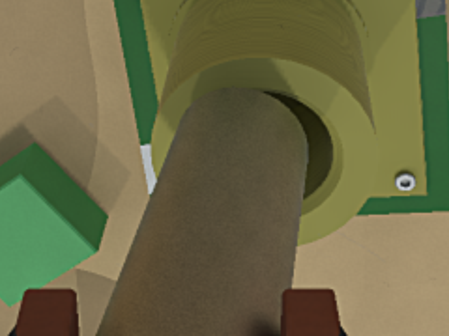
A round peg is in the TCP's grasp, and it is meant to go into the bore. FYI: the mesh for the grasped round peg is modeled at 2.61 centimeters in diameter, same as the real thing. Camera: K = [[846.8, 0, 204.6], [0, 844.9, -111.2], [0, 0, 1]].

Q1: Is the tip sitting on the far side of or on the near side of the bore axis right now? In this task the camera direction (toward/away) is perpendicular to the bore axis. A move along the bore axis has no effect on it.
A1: Near side
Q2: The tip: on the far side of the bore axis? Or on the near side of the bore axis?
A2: Near side
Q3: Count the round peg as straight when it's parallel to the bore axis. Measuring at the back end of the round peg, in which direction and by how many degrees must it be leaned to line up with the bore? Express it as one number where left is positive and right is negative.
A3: -5°
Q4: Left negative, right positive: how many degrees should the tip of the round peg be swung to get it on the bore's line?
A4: -5°
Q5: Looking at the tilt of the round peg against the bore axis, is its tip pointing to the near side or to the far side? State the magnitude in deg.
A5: 2 deg to the far side
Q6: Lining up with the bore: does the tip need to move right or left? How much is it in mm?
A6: 4.3 mm right
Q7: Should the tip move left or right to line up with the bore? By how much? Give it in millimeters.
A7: 4.3 mm right
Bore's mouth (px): [263, 157]
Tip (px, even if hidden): [242, 140]
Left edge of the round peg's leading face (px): [188, 132]
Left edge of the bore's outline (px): [193, 151]
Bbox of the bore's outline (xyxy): [193, 97, 333, 214]
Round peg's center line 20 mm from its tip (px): [226, 204]
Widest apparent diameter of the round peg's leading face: 112 px
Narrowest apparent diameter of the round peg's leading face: 94 px
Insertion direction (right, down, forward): [0.09, -0.33, 0.94]
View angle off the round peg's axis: 34 deg
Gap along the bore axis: 3.7 mm
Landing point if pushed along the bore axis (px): [243, 129]
